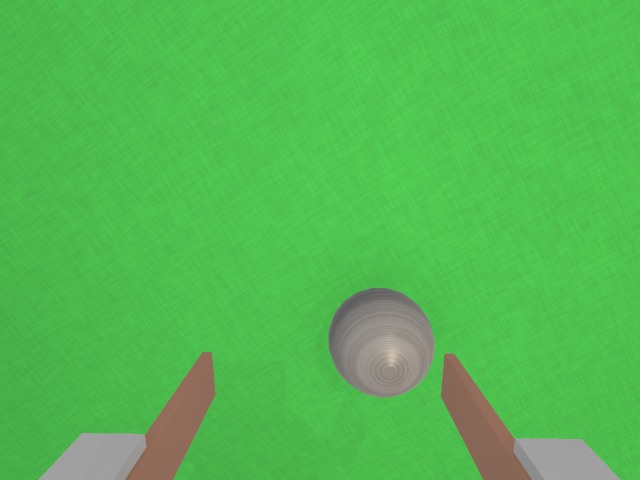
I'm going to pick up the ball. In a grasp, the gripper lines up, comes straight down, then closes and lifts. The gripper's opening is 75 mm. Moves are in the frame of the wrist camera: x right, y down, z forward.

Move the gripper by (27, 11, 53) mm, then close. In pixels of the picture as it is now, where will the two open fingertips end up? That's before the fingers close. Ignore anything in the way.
(303, 349) and (453, 350)

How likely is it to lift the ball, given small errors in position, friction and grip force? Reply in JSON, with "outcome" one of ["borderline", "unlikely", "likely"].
{"outcome": "likely"}
